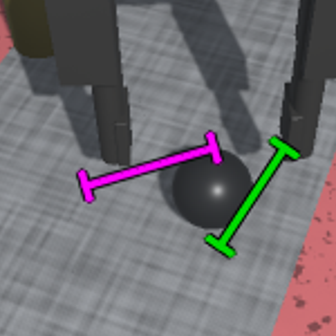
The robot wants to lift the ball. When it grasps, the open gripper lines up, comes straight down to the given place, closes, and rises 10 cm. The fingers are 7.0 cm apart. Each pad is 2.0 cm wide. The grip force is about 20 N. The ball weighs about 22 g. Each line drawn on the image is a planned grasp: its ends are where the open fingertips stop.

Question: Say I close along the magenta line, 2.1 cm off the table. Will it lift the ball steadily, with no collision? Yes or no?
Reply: No
